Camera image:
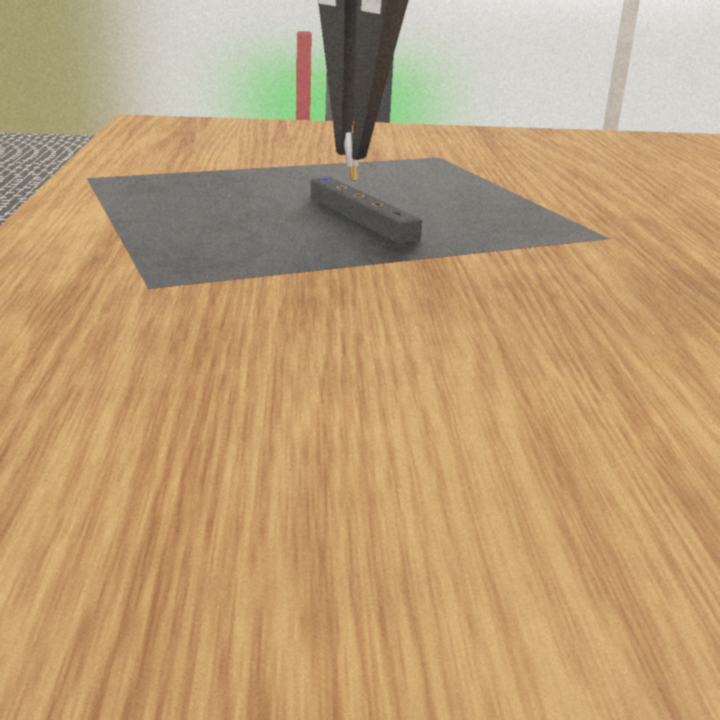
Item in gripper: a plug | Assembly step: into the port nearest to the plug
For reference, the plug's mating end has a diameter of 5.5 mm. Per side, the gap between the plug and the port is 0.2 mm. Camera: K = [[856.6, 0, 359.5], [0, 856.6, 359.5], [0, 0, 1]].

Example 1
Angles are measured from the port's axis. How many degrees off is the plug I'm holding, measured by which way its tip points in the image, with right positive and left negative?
7.2°
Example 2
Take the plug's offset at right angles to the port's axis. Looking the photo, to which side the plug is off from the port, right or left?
Left
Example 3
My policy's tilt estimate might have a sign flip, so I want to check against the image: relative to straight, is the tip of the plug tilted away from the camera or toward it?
The tip is tilted toward the camera.
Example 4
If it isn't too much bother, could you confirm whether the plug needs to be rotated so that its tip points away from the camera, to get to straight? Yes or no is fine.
Yes
